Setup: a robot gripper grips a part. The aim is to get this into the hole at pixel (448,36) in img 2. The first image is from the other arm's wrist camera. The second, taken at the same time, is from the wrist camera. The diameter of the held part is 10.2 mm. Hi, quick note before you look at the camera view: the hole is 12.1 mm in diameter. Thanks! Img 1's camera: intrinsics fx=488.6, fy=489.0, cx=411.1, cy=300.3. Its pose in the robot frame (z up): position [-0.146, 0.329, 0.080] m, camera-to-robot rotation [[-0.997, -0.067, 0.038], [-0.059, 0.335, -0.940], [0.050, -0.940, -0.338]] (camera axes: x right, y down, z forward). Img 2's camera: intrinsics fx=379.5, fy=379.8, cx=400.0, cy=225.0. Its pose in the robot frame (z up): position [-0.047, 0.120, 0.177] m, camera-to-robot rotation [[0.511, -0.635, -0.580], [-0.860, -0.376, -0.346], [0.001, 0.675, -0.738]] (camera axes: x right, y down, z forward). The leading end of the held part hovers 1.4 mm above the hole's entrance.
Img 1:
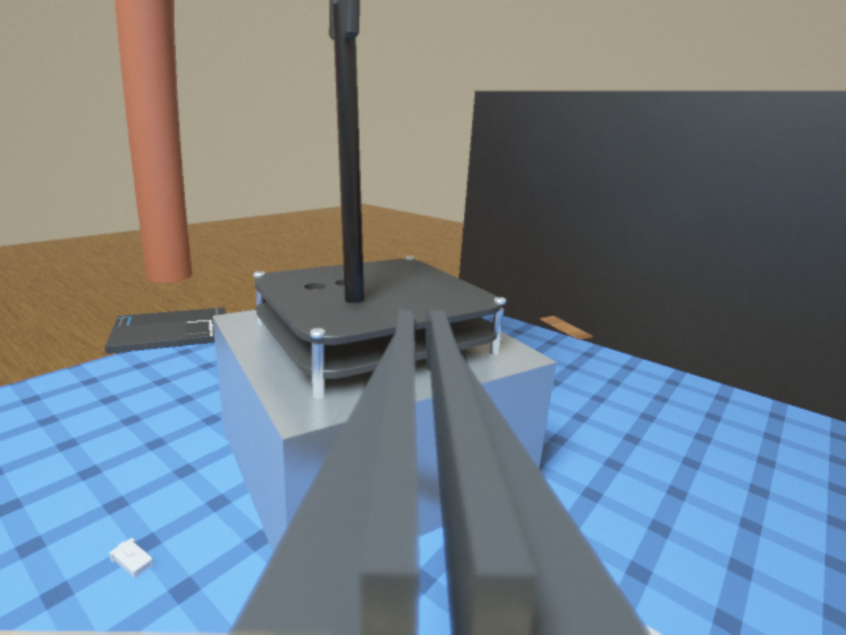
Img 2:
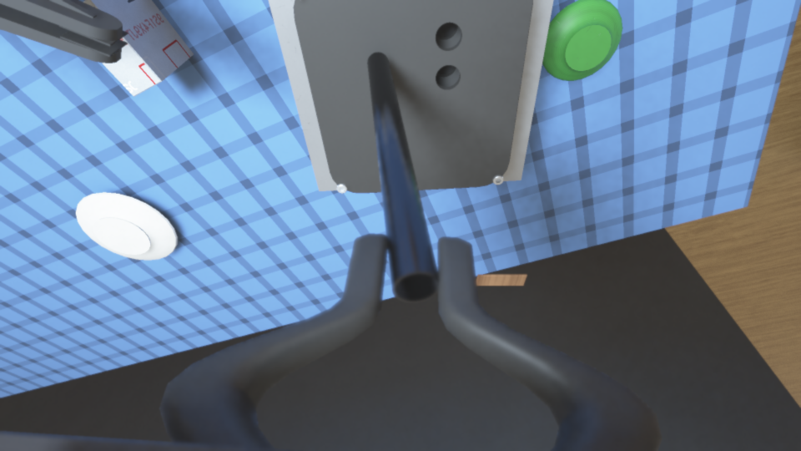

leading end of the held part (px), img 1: (354, 300)
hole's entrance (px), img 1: (314, 286)
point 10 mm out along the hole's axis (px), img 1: (314, 269)
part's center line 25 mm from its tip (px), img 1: (352, 252)
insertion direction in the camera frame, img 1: [-0.05, 0.94, 0.34]
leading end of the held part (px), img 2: (378, 63)
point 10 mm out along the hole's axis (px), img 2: (450, 44)
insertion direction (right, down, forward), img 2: [0.00, -0.67, 0.74]
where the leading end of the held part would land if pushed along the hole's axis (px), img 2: (378, 62)
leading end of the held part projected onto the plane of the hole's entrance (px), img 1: (354, 303)

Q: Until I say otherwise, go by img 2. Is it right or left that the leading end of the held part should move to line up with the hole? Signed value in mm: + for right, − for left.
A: 33.3

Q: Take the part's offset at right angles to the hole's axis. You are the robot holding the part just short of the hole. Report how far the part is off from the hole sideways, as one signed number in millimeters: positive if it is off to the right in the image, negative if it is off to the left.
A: -33.3 mm

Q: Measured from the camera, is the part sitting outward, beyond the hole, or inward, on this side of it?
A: Outward

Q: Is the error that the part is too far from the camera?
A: Yes

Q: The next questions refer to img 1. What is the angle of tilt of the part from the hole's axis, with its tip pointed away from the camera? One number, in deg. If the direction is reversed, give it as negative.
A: -5

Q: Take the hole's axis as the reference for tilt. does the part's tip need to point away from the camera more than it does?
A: yes

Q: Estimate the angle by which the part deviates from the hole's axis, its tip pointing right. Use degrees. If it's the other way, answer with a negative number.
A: 2

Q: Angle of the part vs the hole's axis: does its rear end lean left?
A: yes
